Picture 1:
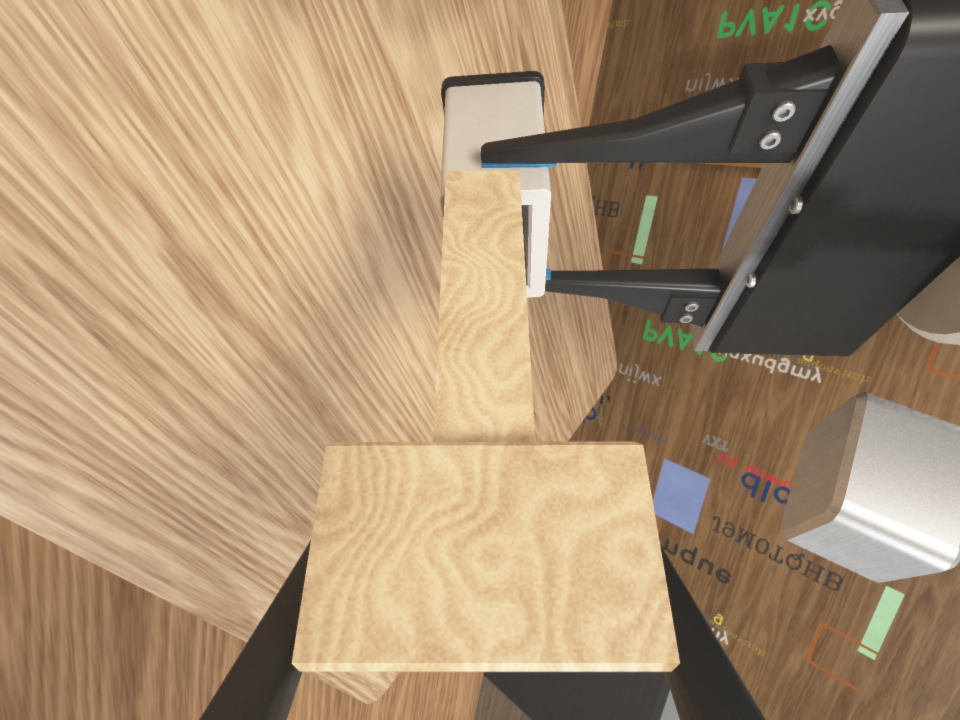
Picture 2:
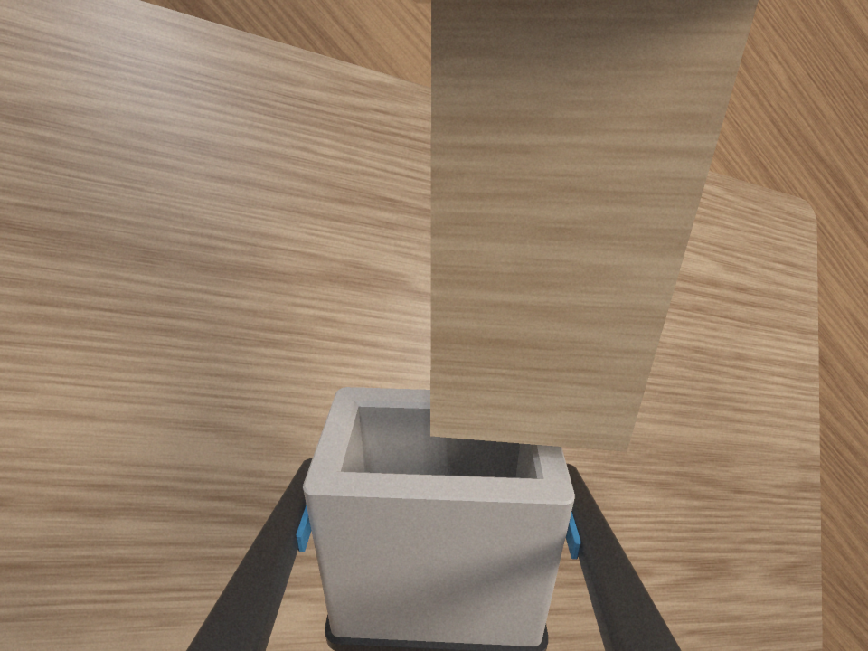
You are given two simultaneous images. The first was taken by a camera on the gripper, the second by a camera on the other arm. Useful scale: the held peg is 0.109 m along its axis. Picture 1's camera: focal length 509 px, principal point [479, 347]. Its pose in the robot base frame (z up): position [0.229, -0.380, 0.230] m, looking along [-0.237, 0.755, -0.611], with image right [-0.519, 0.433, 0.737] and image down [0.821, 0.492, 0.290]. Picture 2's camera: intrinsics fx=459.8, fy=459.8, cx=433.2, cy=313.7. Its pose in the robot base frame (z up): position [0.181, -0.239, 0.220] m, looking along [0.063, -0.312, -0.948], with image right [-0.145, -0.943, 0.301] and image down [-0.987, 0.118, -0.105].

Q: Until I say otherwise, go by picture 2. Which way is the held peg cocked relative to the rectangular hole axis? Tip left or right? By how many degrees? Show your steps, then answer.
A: Tip at [523, 411]
50 mm back along its center line: [554, 175]
If it were straight, that would be at [554, 175]
The difference has a component of 0.0 px left
At about 6.29 px/mm, that's 0.0 / 6.29 = 0.0 mm
Its back end leans asin(0.0 / 50) = 0° that way
So: 0°
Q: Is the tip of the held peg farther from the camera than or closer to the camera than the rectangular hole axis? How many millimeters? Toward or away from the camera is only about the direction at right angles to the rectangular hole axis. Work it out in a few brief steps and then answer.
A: Picture 2: tip at [523, 411], rectangular hole at [439, 435]
Picture 1: tip at [482, 223], rectangular hole at [498, 253]
Let g be the gap along the axis, d the offset away from picture 2's camera, and s the offset to the right in picture 2
s ≈ 17.5 mm
In picture 2 it looks 5.4 mm out along the axis: 0.72 g + 0.69 d - 0.08 s = 5.4
In picture 1 it looks -4.3 mm across the axis (right is positive): -1.0 d + 0.08 s = -4.3
Solving: g = 4.0 mm, d = 5.7 mm
So: farther, 5.7 mm
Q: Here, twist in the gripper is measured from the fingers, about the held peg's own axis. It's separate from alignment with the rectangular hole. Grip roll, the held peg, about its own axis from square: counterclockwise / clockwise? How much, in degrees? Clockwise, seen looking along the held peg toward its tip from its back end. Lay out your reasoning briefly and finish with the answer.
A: Across its tip, its midline runs from [435, 405] to [615, 418]
Square in the fingers, that would run from [435, 405] to [615, 418]
So it's rolled about 0°
So: 0°
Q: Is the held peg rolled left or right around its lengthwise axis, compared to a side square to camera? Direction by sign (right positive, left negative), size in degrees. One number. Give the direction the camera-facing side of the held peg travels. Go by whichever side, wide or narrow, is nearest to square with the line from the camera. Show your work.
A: Across its tip, its midline runs from [435, 405] to [615, 418]
Square to the camera, that would run from [437, 396] to [617, 427]
So it's rolled about 8° right
So: 8
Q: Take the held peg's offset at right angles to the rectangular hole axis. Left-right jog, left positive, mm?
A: 17.5 mm
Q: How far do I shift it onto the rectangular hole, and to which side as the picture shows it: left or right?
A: 17.5 mm to the left
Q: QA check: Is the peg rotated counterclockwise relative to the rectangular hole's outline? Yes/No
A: No
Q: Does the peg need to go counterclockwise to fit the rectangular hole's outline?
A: Yes
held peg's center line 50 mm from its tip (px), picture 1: [483, 377]
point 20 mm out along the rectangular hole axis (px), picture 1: [499, 303]
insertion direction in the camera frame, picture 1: [0.00, -0.86, 0.50]
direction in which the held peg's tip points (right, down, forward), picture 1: [0.00, -0.86, 0.50]
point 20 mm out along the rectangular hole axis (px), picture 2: [440, 359]
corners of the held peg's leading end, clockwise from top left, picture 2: [439, 378], [605, 390], [626, 451], [430, 436]
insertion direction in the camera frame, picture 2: [0.00, 0.87, 0.49]
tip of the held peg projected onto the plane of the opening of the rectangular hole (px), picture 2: [521, 425]
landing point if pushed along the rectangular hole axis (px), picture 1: [482, 213]
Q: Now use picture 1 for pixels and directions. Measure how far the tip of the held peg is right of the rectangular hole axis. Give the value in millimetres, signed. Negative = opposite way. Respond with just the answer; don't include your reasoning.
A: -4.6
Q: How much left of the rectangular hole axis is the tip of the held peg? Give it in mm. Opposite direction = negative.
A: 4.6
